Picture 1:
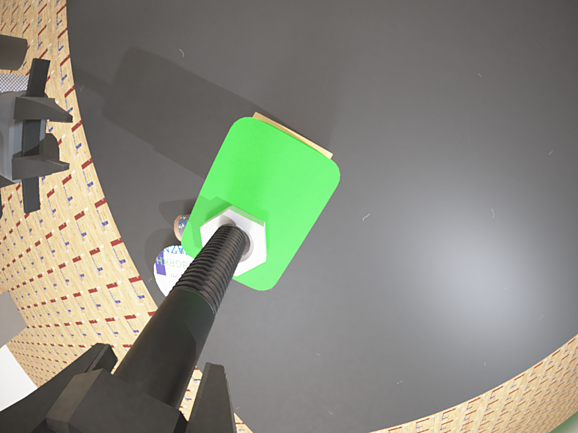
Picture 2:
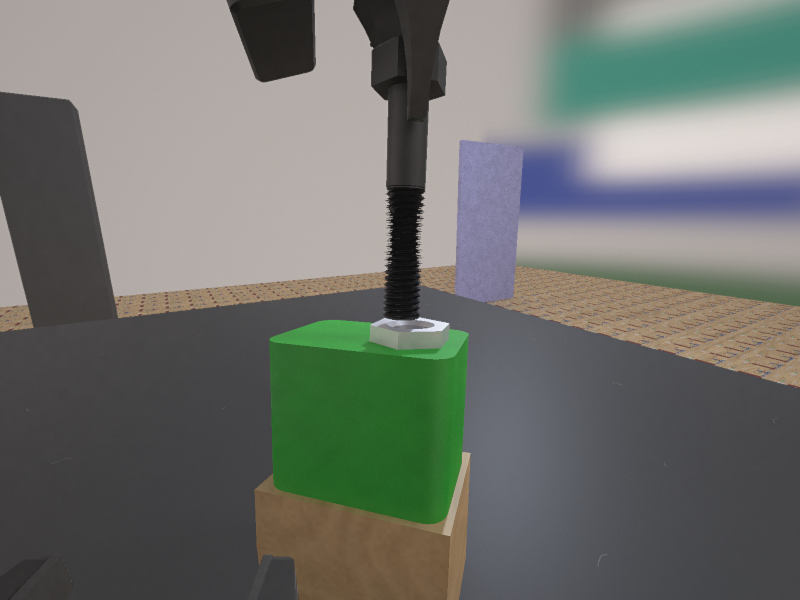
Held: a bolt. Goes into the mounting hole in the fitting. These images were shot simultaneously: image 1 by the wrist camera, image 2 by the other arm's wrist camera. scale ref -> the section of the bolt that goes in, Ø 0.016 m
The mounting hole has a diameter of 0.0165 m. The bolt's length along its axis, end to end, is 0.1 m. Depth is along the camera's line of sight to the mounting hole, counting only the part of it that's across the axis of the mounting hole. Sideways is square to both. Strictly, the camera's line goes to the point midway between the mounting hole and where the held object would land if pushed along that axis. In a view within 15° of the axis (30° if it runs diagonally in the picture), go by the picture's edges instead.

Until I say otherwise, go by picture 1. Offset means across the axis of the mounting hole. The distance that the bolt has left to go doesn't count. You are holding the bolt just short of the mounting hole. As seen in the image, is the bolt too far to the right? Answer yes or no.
No

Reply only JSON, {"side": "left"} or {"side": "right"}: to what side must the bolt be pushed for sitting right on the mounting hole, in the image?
{"side": "right"}

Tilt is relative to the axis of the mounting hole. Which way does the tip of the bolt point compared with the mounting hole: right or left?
Right

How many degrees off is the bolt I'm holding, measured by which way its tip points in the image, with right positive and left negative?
2°

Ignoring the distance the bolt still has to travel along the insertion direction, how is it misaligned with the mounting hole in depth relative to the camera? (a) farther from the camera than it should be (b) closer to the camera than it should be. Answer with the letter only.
b

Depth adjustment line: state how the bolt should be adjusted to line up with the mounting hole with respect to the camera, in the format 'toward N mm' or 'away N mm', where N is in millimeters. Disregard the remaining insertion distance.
away 3.5 mm
